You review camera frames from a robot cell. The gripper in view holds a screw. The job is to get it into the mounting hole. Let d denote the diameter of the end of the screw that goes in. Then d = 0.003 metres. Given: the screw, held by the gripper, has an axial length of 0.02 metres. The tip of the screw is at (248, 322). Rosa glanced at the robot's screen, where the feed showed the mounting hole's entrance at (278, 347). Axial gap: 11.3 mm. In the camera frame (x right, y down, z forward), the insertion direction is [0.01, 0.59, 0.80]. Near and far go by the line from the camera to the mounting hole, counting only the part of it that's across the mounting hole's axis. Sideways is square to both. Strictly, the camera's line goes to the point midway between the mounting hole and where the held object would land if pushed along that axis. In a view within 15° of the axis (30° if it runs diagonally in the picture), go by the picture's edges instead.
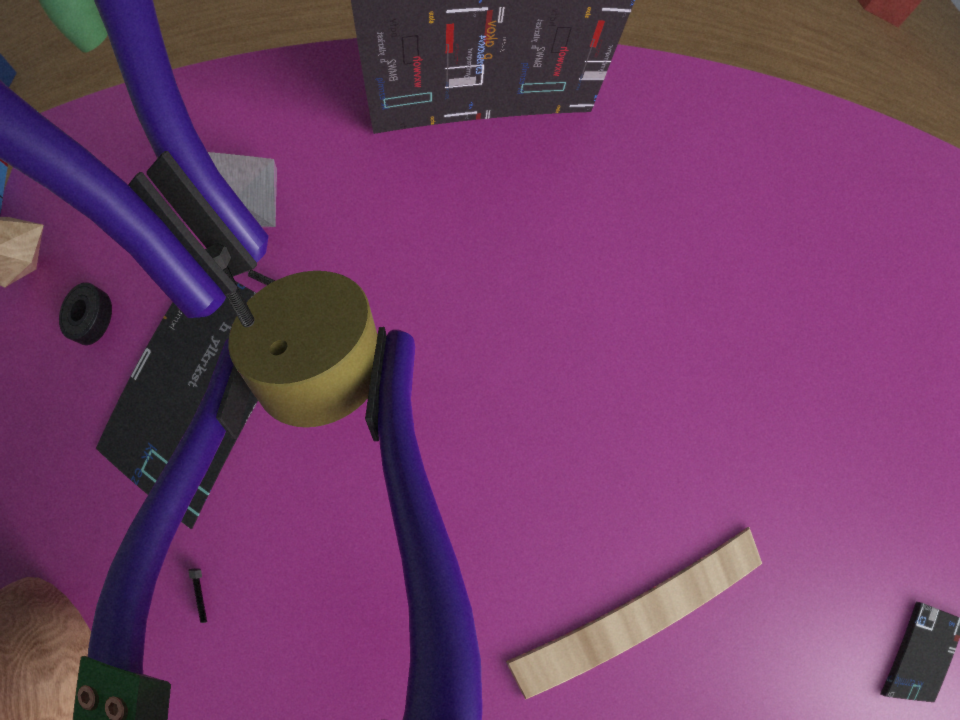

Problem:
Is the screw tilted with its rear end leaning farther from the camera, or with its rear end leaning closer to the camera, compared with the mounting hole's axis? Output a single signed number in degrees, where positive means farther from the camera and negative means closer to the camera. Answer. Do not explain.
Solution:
0

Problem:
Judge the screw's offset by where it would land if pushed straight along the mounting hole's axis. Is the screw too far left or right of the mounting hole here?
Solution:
left

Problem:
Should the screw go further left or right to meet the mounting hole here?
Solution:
right

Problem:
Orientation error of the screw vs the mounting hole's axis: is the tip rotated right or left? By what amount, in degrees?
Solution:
0 deg
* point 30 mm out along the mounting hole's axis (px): (228, 246)
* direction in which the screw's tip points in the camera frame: [0.01, 0.59, 0.81]
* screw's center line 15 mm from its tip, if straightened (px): (221, 270)
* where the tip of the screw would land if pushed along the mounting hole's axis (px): (266, 355)
